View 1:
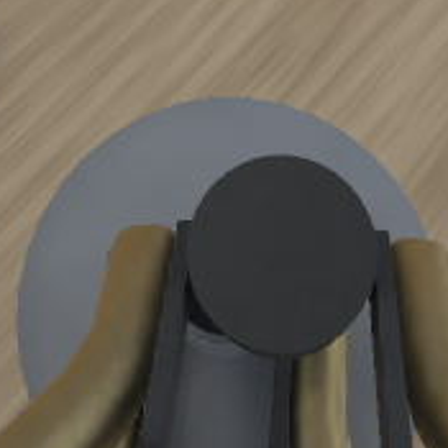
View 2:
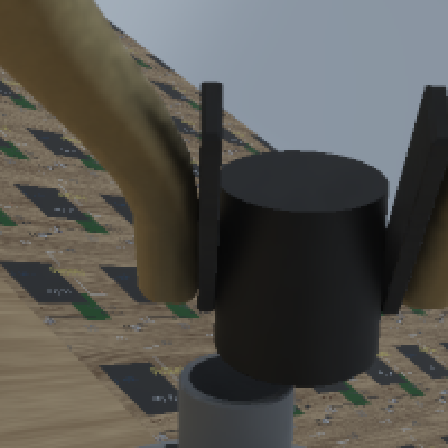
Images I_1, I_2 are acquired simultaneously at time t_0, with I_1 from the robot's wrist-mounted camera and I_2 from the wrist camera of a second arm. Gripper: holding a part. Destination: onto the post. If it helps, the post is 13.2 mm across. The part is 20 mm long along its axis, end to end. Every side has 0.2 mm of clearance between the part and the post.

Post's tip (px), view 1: (222, 283)
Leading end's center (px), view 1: (281, 270)
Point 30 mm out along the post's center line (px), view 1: (210, 243)
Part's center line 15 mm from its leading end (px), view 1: (281, 256)
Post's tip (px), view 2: (236, 377)
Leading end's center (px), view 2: (295, 345)
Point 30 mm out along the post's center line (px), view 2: (243, 122)
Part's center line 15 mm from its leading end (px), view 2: (300, 223)
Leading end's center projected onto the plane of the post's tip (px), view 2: (294, 372)
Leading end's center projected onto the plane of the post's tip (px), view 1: (281, 274)
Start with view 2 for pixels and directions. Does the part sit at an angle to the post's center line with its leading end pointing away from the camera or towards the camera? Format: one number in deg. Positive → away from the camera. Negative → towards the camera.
3
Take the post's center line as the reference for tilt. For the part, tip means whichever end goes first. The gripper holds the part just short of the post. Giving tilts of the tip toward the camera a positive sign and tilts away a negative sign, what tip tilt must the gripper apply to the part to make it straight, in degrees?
+3°
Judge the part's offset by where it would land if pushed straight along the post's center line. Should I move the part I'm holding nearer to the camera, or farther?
I should move it nearer.
